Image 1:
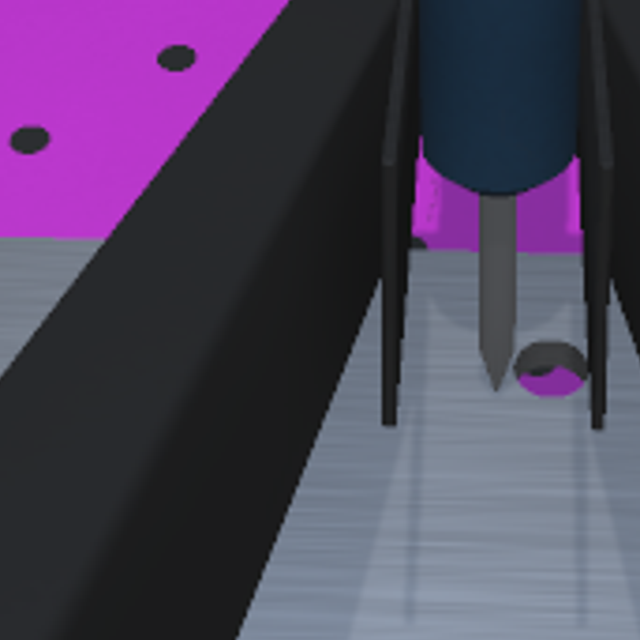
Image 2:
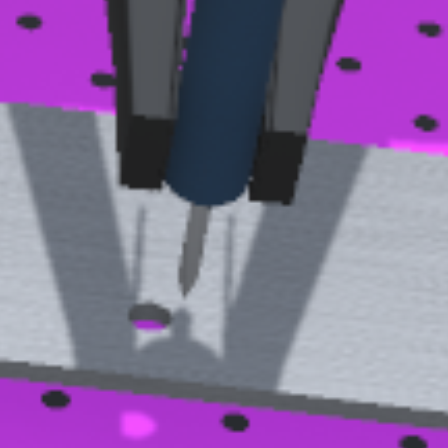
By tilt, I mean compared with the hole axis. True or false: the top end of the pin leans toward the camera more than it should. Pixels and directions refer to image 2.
True
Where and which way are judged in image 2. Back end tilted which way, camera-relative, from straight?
Toward the camera.
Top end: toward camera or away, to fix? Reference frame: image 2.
away
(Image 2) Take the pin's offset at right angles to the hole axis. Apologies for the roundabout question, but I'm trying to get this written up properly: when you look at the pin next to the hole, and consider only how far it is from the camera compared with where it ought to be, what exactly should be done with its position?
Move it closer to the camera
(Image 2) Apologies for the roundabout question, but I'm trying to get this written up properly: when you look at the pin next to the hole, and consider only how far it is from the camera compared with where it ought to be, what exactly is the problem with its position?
It's too far from the camera
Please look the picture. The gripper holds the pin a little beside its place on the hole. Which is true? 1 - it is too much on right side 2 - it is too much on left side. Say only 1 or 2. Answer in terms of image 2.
1
